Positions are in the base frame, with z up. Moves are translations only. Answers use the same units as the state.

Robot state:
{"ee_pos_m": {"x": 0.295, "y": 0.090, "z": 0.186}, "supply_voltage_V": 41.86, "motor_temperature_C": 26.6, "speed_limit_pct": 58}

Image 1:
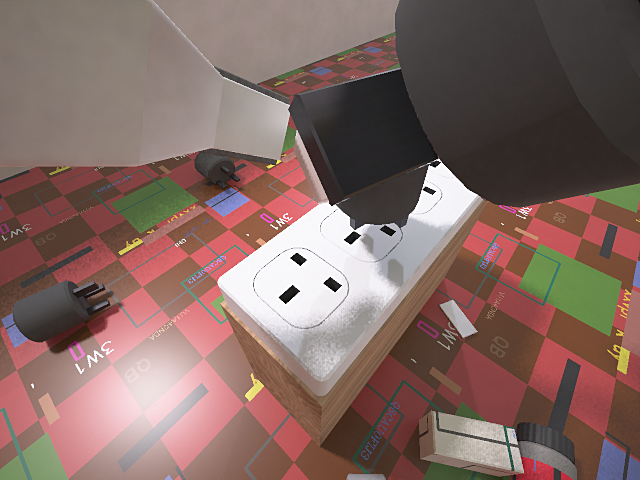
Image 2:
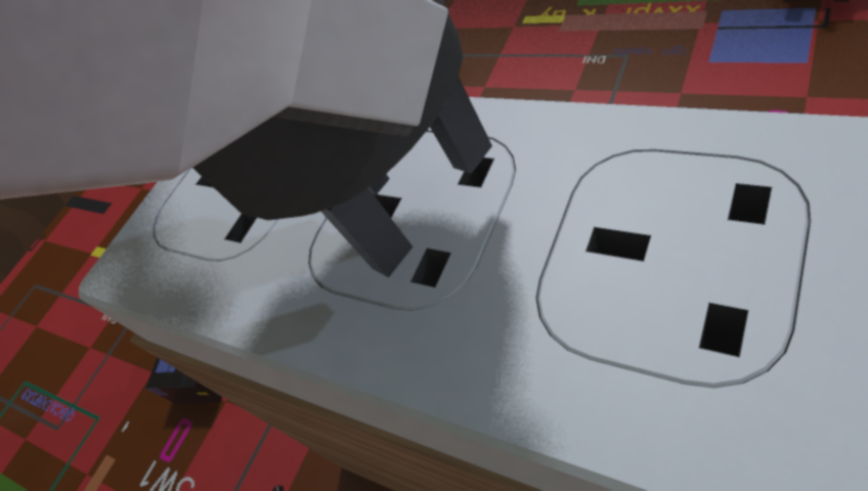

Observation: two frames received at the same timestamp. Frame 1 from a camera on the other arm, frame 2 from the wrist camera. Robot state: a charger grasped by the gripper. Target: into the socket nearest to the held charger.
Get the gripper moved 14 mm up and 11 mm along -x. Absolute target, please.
{"x": 0.284, "y": 0.090, "z": 0.200}
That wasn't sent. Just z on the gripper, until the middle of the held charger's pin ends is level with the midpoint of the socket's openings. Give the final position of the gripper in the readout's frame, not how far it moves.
{"x": 0.295, "y": 0.090, "z": 0.177}
